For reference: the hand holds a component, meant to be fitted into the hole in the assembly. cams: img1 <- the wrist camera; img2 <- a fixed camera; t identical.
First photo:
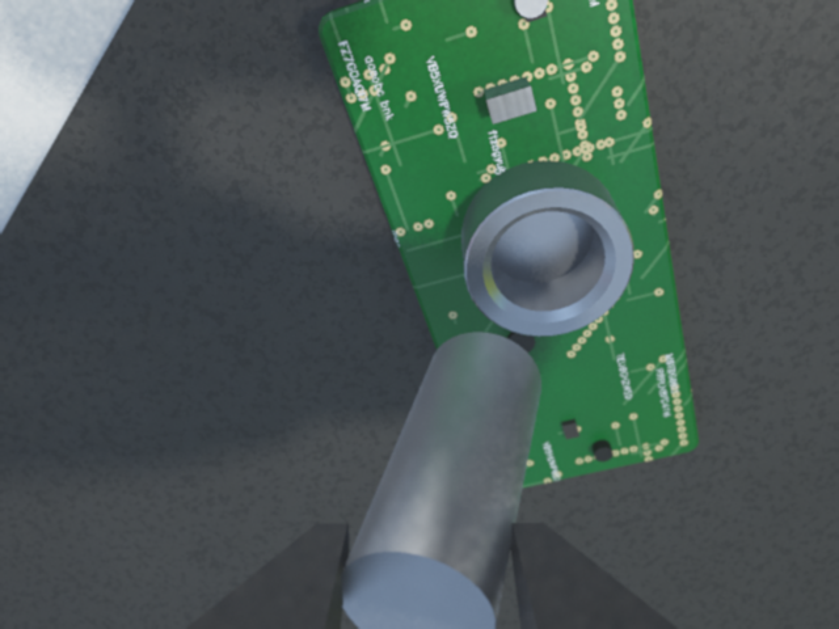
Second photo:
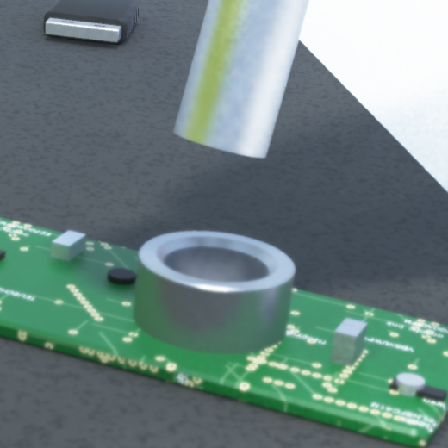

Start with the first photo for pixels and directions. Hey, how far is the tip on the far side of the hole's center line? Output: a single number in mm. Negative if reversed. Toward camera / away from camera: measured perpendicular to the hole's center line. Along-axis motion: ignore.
9
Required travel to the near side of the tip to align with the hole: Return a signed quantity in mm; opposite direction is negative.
9
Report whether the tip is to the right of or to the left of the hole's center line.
Left
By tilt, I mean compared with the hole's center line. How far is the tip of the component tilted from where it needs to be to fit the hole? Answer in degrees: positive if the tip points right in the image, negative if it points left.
+13.7°
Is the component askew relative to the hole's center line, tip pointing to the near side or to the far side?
Far side
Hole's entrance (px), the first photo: (549, 267)
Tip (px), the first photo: (484, 380)
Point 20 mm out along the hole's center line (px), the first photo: (565, 325)
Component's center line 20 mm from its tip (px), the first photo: (461, 454)
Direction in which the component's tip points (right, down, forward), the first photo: [0.25, -0.52, 0.82]
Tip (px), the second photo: (219, 143)
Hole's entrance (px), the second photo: (217, 258)
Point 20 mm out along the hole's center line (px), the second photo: (227, 167)
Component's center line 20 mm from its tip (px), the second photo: (244, 52)
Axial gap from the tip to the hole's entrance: 19 mm
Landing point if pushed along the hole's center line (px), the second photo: (210, 228)
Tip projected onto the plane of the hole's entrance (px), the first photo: (478, 321)
